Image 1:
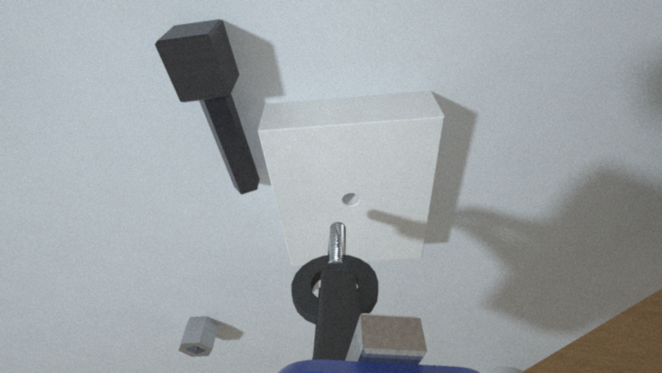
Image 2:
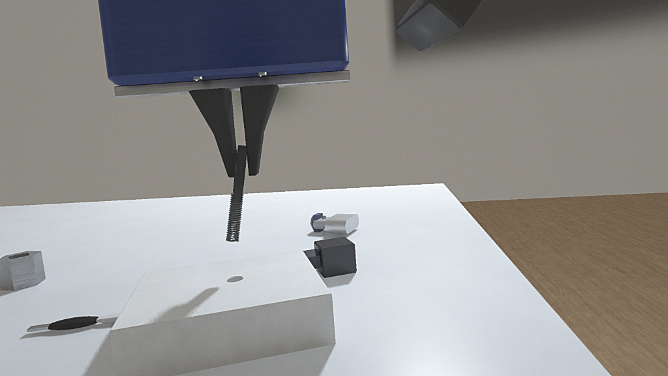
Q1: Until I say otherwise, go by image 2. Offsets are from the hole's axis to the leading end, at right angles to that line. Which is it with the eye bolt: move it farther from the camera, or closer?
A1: Move it closer to the camera, 8 mm.
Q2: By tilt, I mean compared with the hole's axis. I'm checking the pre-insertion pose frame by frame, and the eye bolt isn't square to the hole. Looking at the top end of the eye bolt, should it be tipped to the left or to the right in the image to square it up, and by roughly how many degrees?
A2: To the left, about 12°
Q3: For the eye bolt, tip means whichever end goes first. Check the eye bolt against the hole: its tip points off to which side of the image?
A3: Left
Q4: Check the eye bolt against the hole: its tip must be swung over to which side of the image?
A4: Right
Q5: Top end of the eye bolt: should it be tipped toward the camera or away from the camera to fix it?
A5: toward
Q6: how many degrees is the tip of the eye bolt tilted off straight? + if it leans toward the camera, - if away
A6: +3°
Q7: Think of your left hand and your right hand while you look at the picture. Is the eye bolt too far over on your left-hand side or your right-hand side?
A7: It's too far over on the right-hand side.
